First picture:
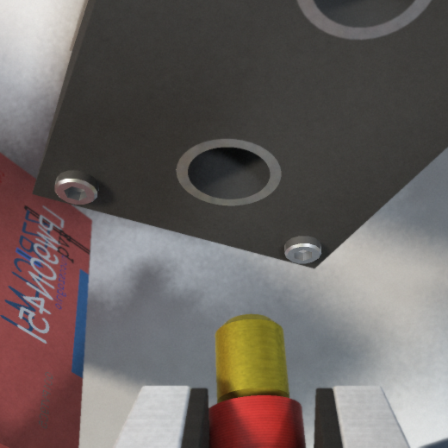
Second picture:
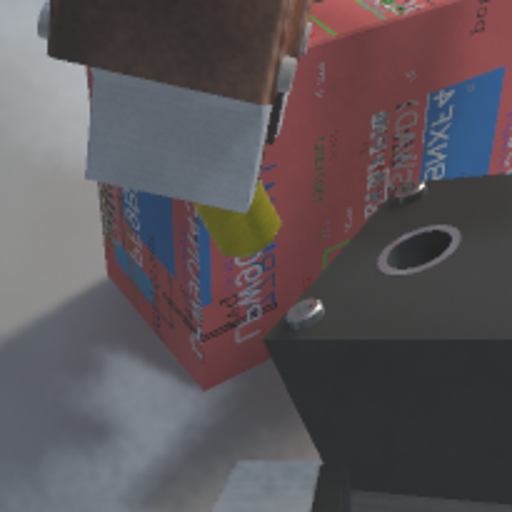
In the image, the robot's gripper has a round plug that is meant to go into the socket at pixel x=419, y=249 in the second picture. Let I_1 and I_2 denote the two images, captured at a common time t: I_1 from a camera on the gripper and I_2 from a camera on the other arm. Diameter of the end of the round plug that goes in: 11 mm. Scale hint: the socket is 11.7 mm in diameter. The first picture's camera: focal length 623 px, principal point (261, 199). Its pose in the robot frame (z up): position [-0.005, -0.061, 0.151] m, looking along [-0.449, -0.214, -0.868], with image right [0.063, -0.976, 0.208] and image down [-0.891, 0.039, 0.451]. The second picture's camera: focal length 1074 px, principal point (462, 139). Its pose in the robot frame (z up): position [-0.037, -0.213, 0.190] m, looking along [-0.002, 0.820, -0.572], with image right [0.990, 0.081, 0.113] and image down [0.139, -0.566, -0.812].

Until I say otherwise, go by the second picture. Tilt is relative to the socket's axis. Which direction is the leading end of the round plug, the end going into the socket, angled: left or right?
right
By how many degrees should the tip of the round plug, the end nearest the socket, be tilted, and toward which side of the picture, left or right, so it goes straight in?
3° to the left
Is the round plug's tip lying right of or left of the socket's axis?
left
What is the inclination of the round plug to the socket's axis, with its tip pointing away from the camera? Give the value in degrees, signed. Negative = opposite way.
+3
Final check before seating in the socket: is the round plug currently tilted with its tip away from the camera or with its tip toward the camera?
It is tilted with its tip 3° away from the camera.
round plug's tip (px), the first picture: (248, 324)
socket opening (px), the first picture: (229, 174)
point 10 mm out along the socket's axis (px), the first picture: (226, 232)
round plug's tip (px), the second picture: (254, 243)
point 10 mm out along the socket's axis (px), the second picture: (398, 199)
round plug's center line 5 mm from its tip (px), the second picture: (241, 219)
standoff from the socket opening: 11.2 mm
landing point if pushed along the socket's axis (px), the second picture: (280, 298)
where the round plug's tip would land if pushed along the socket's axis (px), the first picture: (249, 264)
